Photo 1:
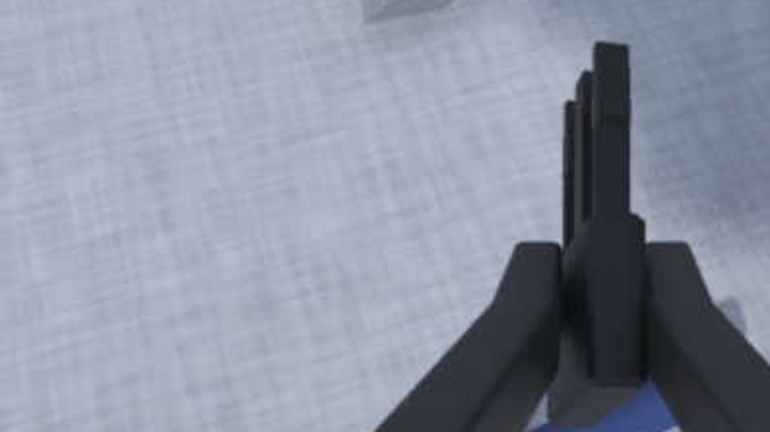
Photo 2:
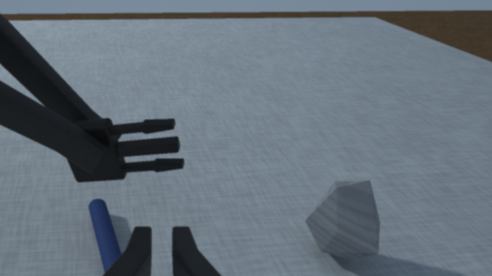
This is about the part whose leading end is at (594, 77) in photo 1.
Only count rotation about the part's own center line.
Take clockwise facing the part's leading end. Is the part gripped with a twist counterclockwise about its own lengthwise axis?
yes
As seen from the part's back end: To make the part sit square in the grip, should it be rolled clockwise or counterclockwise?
counterclockwise
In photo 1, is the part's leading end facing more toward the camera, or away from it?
away
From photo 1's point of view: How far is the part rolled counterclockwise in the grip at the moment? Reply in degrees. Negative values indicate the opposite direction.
-14
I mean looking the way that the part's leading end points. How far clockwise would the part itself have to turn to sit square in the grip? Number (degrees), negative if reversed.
-14
